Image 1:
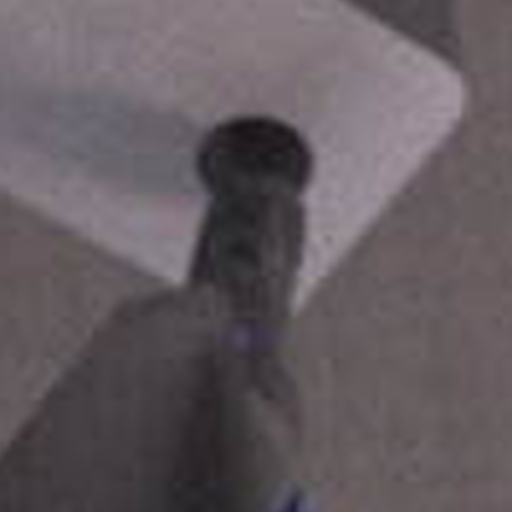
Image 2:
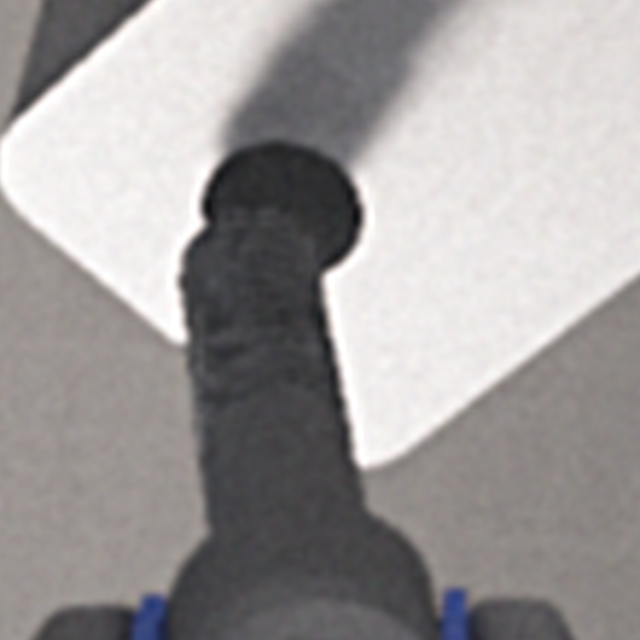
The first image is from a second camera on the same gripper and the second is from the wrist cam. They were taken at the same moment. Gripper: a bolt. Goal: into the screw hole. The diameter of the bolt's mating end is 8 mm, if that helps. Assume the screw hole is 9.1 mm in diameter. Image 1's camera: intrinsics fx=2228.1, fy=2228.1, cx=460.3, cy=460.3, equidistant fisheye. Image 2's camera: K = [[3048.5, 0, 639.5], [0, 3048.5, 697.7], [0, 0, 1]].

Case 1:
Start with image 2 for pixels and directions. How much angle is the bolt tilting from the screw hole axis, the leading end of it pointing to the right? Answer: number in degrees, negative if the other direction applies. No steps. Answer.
-9
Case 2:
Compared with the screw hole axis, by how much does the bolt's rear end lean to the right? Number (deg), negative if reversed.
9
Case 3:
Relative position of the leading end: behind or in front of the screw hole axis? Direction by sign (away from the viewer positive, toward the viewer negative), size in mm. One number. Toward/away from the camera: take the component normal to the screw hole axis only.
0.4
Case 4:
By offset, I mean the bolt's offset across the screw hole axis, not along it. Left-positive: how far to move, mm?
-1.4 mm
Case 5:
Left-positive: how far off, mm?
1.4 mm
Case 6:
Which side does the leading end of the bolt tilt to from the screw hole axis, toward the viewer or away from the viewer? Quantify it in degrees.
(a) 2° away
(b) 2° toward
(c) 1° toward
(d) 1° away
a
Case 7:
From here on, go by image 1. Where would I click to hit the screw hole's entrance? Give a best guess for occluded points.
(254, 164)
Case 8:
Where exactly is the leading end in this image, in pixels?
(256, 218)
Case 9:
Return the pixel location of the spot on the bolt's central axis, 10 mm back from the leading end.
(241, 279)
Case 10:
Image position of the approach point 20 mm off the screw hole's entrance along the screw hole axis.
(237, 325)
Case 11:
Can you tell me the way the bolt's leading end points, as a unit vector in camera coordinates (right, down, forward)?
[0.03, -0.53, 0.85]
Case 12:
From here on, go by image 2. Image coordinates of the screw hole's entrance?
(282, 213)
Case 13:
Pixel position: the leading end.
(248, 268)
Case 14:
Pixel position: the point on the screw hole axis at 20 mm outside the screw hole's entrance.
(252, 433)
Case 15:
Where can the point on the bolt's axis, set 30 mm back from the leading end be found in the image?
(304, 625)
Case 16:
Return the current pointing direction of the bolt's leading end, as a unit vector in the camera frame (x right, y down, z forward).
[-0.18, -0.65, 0.74]
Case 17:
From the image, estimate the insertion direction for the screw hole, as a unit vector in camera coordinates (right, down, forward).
[-0.01, -0.66, 0.75]
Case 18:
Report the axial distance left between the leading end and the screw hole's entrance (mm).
5.2 mm
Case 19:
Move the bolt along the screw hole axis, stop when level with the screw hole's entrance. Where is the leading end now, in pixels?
(256, 215)
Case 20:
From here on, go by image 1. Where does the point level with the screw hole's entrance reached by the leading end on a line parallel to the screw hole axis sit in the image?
(260, 178)
